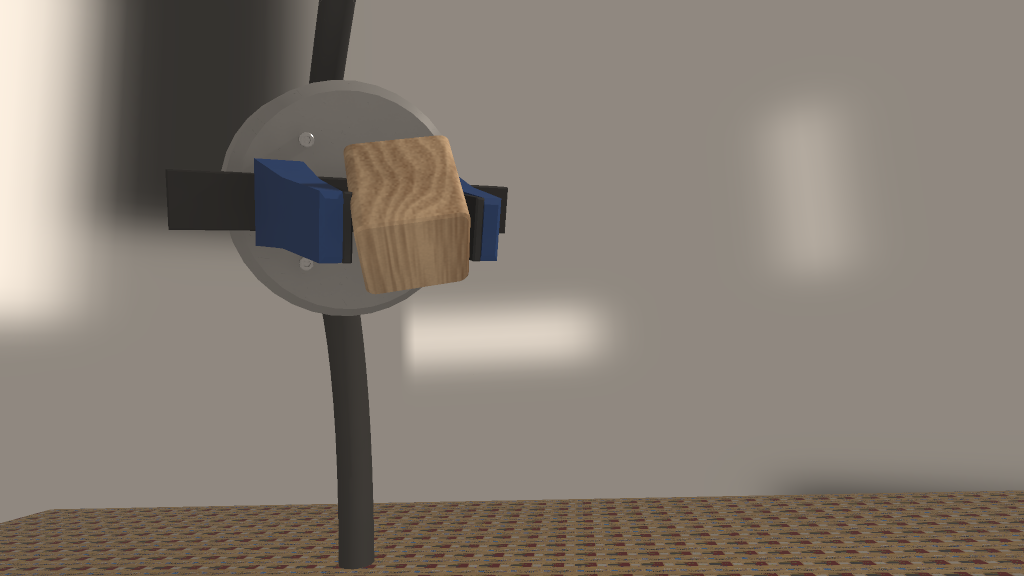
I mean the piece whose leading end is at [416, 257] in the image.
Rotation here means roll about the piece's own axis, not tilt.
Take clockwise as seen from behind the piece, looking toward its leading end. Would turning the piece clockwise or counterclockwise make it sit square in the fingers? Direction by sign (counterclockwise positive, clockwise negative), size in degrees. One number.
17

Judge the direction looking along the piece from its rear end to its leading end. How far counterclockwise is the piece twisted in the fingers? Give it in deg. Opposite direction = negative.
-17

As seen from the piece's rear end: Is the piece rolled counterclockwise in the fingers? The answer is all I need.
No

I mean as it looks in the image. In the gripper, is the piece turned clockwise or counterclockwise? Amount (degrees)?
17 degrees counterclockwise
